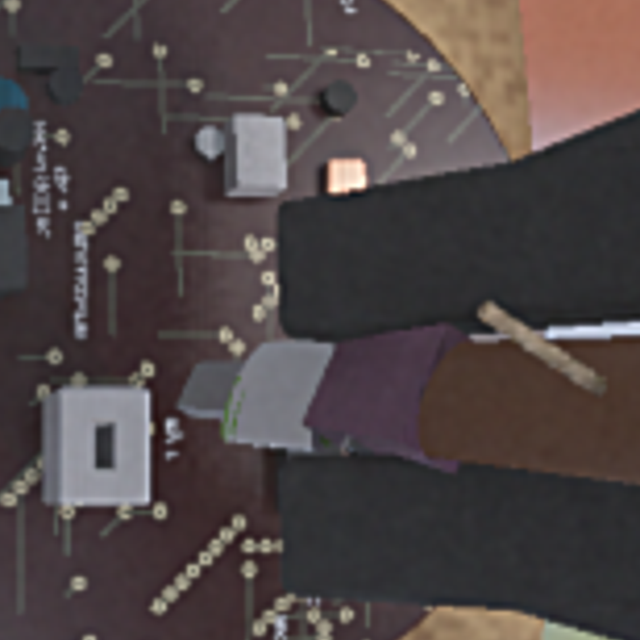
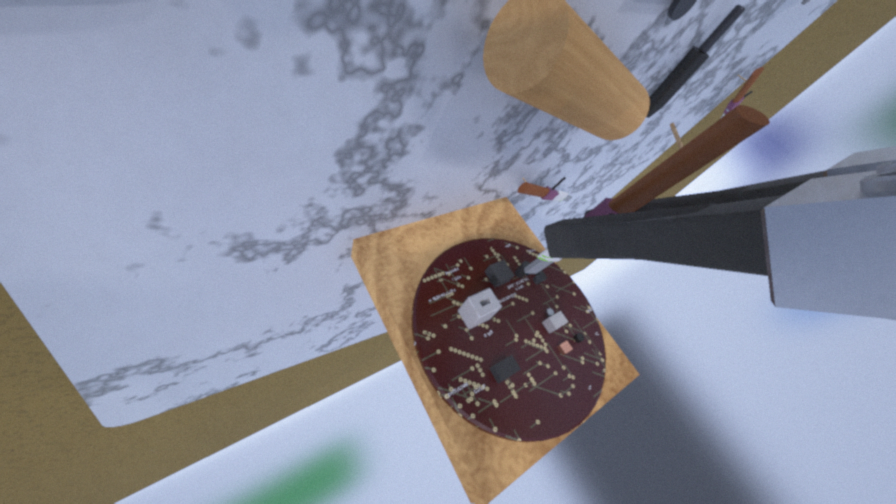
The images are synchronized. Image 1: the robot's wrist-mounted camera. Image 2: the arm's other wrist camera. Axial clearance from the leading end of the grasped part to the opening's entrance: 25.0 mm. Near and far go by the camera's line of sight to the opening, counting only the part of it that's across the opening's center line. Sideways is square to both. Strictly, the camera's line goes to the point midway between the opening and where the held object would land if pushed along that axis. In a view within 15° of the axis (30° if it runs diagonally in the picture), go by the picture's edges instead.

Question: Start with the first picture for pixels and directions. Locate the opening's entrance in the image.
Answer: [104, 446]
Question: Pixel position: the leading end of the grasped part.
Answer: [193, 389]
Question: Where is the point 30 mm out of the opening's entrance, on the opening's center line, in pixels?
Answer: [173, 433]
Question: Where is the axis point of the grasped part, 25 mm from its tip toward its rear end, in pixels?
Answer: [342, 394]
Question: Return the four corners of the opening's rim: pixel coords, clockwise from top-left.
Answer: [93, 423], [115, 423], [115, 469], [93, 469]
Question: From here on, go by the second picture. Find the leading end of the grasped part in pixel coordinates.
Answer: [529, 271]
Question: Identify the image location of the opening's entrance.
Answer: [485, 302]
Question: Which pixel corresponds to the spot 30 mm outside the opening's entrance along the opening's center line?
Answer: [524, 258]
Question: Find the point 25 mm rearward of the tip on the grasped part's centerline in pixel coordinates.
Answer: [582, 234]
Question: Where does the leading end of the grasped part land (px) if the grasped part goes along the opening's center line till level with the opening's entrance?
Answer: [496, 304]
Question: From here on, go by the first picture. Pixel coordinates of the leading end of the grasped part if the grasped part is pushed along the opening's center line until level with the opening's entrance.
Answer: [133, 408]
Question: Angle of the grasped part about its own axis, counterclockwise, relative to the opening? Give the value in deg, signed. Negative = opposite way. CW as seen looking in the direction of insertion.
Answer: -26
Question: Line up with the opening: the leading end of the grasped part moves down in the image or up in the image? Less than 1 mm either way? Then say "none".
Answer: down
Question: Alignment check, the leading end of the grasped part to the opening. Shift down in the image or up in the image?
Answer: down
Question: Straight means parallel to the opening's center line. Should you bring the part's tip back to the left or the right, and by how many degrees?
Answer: The right, 8°
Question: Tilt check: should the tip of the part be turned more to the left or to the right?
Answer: right
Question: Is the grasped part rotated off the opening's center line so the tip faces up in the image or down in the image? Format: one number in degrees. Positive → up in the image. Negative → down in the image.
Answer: 4
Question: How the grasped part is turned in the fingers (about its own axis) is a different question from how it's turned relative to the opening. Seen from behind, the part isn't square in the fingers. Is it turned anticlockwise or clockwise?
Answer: clockwise
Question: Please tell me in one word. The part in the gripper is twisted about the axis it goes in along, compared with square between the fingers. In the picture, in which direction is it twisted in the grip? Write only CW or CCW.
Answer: CW
